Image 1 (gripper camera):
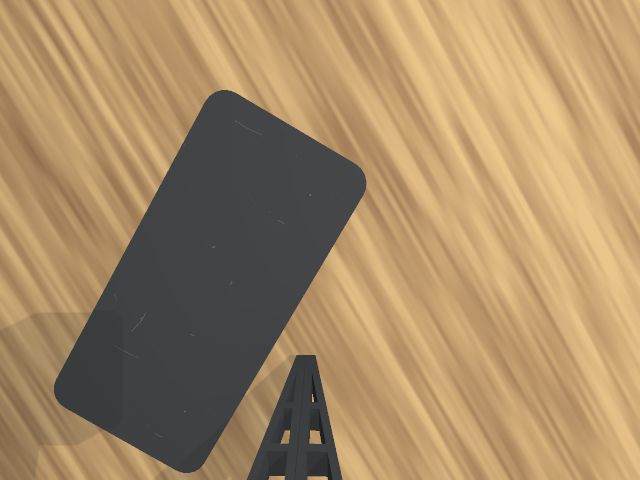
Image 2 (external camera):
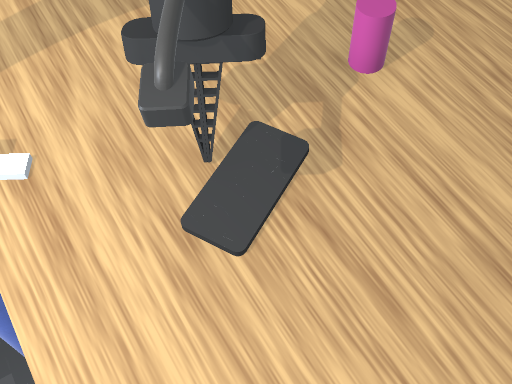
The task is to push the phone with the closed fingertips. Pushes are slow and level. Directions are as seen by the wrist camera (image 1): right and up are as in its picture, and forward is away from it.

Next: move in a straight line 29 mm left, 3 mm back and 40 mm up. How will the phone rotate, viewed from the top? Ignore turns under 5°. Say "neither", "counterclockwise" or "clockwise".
counterclockwise
